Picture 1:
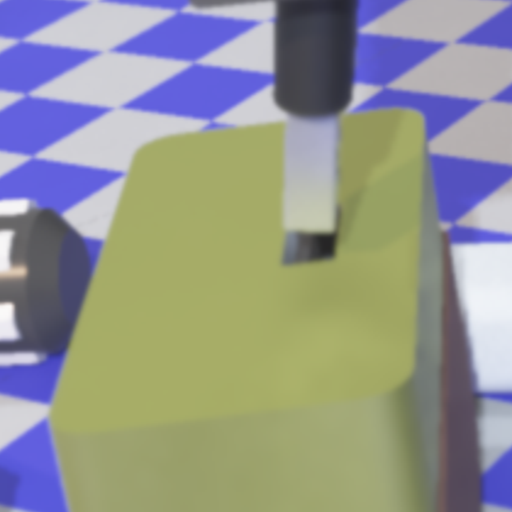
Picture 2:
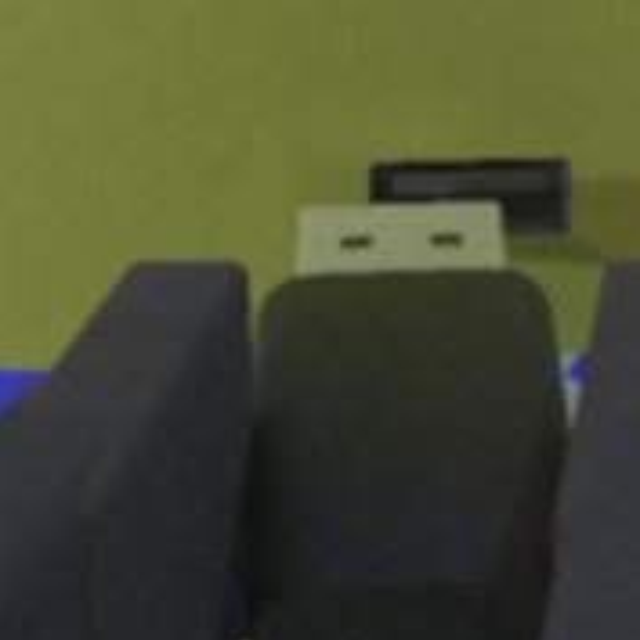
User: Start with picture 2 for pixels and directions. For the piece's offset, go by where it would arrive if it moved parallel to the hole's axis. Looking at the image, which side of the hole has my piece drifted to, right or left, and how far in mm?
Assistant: Left, 4.5 mm
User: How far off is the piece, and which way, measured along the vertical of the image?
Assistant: 1.1 mm toward the bottom
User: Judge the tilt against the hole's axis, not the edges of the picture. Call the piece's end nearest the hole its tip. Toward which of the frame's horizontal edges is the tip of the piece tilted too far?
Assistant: Toward the top edge
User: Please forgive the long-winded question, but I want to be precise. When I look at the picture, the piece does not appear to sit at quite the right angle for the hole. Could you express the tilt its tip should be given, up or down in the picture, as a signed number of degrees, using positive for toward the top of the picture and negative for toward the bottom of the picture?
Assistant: -10°
